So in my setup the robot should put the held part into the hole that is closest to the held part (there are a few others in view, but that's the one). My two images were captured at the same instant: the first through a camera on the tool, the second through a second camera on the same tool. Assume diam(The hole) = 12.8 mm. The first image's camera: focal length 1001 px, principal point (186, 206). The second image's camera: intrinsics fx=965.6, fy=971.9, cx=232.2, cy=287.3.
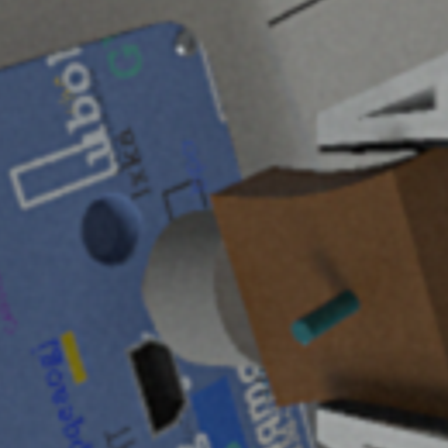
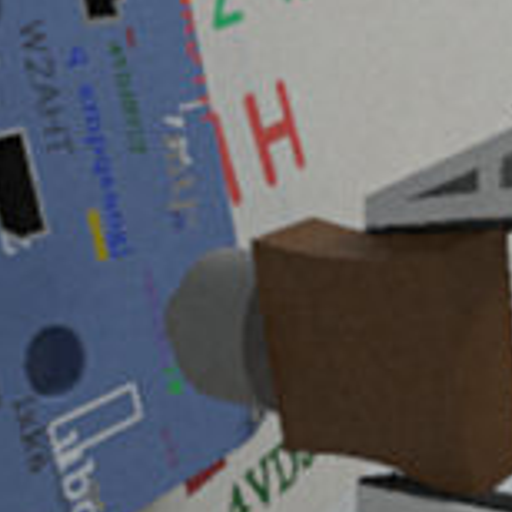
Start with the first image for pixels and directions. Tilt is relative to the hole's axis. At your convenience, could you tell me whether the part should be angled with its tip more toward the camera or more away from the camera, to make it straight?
Away

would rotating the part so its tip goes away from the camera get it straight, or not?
yes

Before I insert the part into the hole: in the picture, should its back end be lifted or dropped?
Dropped

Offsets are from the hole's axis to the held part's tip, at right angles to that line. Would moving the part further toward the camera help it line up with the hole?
No

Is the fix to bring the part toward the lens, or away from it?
Away from the lens, 5.3 mm.

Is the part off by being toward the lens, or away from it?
Toward the lens, 5.3 mm.

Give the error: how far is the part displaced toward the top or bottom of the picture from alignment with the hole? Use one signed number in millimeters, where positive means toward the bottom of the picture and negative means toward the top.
+9.5 mm

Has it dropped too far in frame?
Yes
